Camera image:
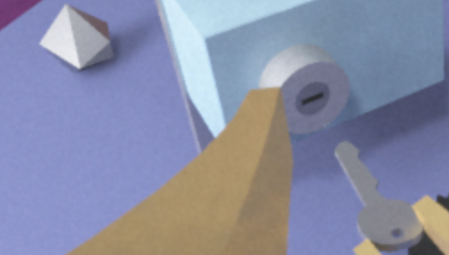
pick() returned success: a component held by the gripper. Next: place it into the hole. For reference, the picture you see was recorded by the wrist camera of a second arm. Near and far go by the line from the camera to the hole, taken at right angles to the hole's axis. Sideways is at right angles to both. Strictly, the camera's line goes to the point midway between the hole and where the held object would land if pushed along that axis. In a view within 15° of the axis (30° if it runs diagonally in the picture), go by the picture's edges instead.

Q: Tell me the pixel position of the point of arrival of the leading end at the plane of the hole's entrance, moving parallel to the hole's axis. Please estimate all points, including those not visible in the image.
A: (308, 102)

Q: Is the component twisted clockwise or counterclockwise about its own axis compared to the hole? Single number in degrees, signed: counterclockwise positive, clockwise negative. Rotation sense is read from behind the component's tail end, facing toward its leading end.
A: -5

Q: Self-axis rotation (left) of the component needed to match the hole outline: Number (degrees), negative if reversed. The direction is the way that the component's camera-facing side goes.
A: 5

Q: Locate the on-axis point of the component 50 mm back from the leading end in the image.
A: (401, 243)

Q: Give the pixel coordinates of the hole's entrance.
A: (312, 98)

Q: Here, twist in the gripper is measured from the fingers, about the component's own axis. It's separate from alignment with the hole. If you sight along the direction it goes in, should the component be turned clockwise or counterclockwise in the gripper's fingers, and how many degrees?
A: Counterclockwise, 22 degrees

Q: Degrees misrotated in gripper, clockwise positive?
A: +22°

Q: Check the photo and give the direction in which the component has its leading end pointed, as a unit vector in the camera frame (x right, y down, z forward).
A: [-0.33, -0.49, 0.81]

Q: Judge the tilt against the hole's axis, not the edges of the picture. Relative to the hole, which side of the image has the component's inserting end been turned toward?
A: Right

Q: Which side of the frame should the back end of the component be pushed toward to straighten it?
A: Right

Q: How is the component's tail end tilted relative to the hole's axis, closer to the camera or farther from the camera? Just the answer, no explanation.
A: closer

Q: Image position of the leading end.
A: (343, 144)

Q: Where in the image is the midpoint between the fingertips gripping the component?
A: (396, 234)

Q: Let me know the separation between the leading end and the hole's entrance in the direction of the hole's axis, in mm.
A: 27.0 mm

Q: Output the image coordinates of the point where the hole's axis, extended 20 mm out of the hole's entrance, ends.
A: (338, 129)

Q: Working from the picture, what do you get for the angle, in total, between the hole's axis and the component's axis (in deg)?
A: 9 degrees
